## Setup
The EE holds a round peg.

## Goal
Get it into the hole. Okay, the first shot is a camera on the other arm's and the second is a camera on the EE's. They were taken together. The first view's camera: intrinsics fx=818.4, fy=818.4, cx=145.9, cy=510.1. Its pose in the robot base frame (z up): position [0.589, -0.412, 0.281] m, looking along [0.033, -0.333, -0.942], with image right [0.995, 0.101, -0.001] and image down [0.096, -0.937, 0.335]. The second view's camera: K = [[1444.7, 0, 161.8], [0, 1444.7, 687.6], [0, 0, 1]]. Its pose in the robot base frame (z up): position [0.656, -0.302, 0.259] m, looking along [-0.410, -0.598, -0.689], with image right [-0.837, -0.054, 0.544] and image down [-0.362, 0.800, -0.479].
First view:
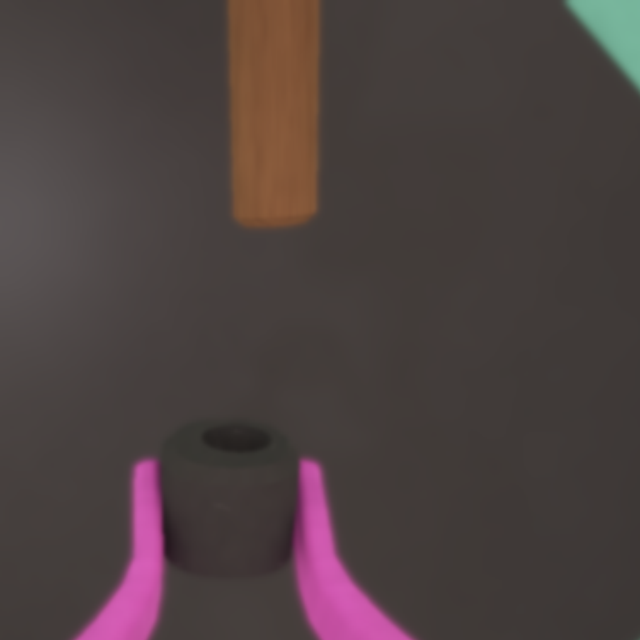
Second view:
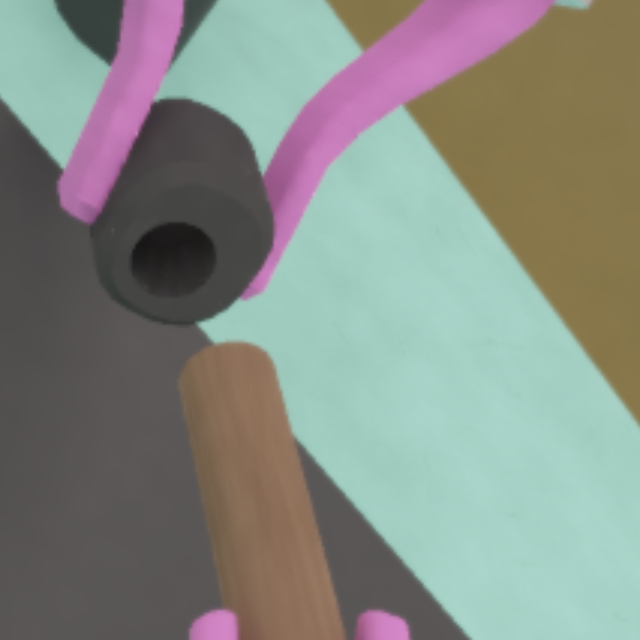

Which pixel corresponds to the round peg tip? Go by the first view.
[274, 223]
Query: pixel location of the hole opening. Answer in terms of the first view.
[236, 438]
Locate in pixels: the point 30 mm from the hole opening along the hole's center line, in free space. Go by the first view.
[249, 214]
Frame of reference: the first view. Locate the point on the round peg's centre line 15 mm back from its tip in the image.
[273, 79]
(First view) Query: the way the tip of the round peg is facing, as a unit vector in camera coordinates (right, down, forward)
[0.07, 0.91, 0.41]
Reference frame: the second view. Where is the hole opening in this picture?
[173, 260]
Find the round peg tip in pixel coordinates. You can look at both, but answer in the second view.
[225, 371]
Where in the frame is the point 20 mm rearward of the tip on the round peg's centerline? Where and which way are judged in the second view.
[260, 523]
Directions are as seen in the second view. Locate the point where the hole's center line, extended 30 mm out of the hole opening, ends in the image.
[207, 427]
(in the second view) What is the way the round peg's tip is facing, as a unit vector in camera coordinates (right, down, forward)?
[-0.13, -0.81, 0.57]
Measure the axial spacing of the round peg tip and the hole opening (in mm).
30
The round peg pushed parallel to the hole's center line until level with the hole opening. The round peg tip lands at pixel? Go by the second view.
[188, 206]
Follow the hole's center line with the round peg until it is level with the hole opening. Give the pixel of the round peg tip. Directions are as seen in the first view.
[258, 457]
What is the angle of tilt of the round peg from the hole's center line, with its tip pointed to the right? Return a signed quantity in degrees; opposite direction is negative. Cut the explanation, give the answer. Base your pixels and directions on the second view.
0
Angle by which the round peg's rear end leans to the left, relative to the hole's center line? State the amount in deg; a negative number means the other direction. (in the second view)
0
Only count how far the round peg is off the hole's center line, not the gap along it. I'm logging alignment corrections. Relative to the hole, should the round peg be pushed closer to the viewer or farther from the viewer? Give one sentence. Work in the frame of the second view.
It should be pushed farther from the viewer.
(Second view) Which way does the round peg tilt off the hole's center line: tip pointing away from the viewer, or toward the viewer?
Toward
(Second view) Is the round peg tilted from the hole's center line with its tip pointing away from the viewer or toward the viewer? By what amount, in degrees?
5 degrees toward
